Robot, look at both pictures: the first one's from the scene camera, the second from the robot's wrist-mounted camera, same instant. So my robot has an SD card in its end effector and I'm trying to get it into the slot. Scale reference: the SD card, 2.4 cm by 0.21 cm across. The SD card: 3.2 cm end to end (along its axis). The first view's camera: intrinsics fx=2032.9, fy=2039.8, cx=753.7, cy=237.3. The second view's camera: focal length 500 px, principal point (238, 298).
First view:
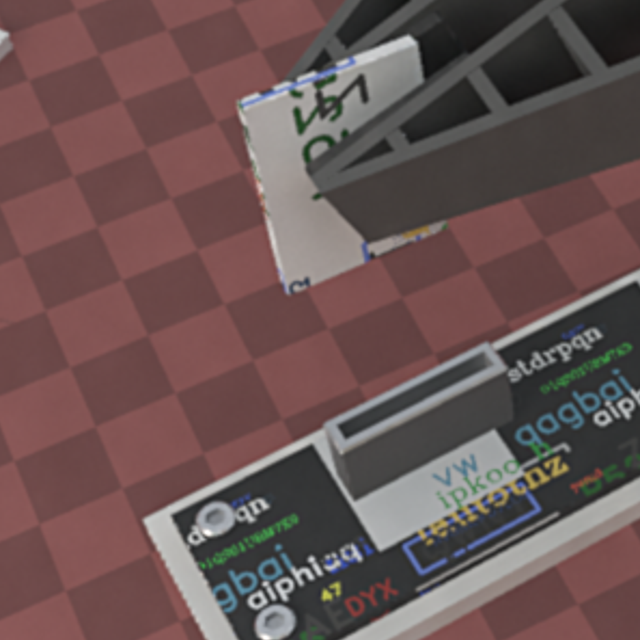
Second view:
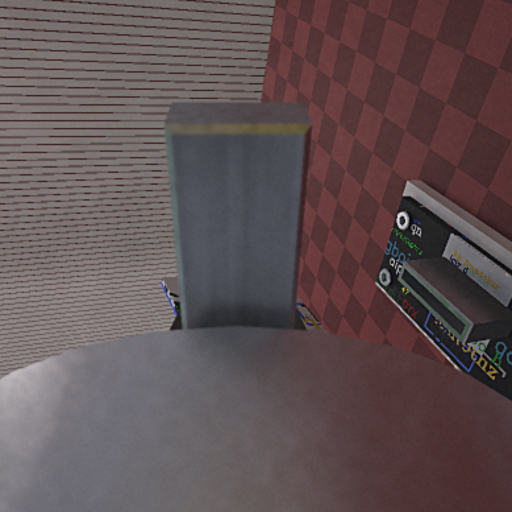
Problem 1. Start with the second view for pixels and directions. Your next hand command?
Tilt the SD card's tail end 4 deg toward the bottom of the picture and 8 deg to the far side, pivoting on its leading end. Move the SD card 2.0 mm toward the bottom of the picture and 1.9 mm to the near side. Then push it straight in.
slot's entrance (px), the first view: (415, 394)
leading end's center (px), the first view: (366, 257)
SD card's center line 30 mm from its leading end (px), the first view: (330, 83)
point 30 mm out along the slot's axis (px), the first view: (390, 271)
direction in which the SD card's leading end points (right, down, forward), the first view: [0.03, 0.74, 0.67]
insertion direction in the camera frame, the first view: [-0.01, 0.63, 0.78]
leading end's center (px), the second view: (304, 308)
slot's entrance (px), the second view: (430, 299)
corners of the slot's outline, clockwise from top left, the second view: (404, 268), (465, 325), (460, 335), (401, 278)
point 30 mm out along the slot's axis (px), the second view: (326, 313)
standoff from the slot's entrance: 34.7 mm
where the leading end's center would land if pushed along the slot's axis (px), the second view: (424, 292)
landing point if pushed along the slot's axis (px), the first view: (398, 401)
